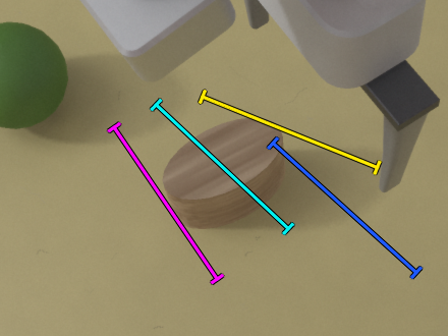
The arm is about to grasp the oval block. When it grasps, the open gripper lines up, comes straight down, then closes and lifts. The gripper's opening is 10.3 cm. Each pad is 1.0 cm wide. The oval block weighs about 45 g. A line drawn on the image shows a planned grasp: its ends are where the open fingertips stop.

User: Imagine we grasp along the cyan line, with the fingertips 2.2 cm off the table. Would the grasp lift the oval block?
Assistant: Yes.
